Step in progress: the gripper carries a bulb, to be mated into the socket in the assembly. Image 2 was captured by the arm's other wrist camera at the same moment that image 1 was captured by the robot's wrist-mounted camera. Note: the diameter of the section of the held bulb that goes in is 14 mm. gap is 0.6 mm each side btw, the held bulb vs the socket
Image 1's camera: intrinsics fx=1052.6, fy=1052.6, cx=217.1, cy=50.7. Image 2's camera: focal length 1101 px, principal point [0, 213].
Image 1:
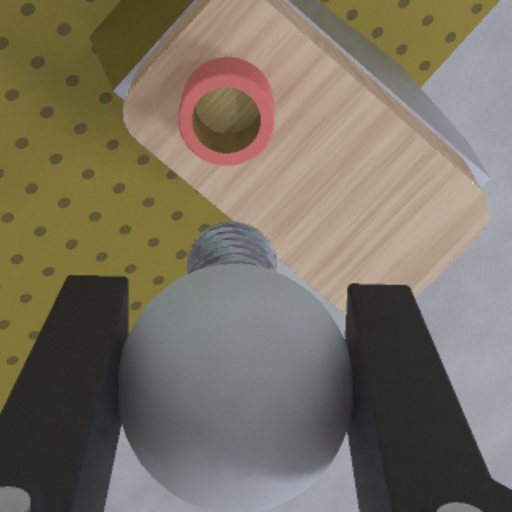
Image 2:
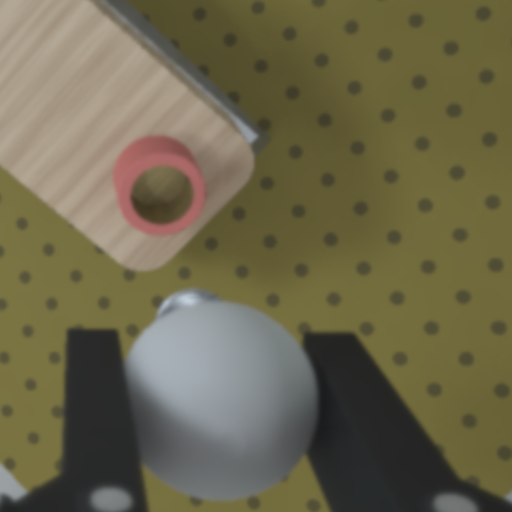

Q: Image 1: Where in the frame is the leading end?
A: [231, 259]
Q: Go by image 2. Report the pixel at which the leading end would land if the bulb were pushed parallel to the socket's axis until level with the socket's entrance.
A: [152, 194]
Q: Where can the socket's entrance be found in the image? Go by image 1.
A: [226, 120]
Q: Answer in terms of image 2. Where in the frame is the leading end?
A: [193, 322]
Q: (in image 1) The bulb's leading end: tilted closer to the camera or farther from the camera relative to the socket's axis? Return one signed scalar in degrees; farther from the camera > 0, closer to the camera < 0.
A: -4
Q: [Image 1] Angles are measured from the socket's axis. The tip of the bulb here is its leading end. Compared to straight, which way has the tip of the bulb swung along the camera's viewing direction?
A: Toward the camera
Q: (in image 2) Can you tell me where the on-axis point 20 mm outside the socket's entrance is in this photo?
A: [172, 225]
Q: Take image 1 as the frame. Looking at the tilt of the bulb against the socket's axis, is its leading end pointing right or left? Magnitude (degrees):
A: left, 2°
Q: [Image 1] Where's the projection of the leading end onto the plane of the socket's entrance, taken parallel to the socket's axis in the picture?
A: [237, 122]
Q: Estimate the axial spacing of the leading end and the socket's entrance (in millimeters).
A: 70 mm
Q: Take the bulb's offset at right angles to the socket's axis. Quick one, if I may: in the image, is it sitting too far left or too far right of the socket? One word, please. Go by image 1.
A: right
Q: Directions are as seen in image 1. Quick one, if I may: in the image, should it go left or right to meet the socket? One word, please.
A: left
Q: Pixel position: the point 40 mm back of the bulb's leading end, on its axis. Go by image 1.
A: [236, 427]
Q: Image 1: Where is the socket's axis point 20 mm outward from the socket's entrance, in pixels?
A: [224, 150]
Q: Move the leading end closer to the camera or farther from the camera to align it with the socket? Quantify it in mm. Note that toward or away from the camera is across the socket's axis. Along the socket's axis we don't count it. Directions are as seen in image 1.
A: 0 mm
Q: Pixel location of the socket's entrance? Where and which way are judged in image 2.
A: [162, 195]
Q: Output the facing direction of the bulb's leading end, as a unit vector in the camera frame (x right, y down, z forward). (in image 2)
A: [0.06, -0.28, 0.96]
